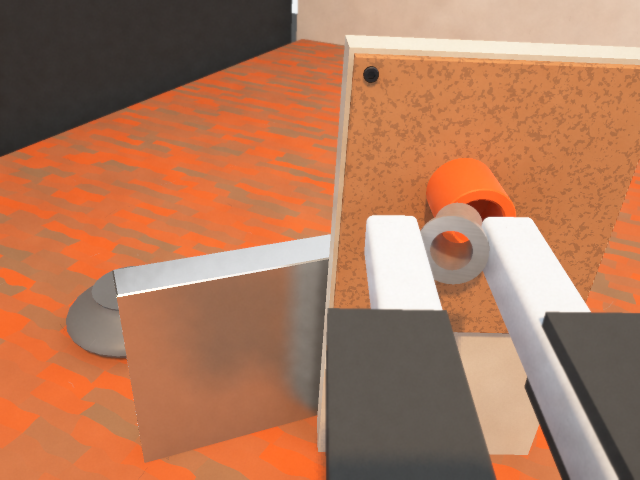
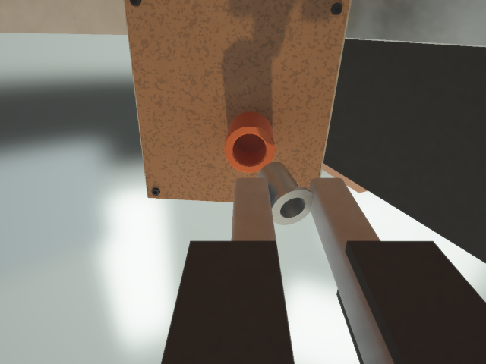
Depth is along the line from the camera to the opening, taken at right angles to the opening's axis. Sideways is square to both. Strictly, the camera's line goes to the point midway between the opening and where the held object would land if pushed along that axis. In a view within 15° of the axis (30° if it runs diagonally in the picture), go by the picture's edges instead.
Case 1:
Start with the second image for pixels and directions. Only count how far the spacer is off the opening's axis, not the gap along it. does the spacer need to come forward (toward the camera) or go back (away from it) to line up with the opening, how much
forward, 7.1 mm

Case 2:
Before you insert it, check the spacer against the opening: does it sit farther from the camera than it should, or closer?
Farther

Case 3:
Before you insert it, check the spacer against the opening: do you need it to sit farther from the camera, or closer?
Closer

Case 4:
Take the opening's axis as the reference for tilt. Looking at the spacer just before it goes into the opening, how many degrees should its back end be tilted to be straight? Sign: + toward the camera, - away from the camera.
+13.1°

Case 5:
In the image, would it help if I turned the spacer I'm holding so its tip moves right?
Yes

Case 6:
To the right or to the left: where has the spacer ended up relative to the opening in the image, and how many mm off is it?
To the right, 10.1 mm

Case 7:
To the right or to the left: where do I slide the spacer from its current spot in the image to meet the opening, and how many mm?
To the left, 10.1 mm
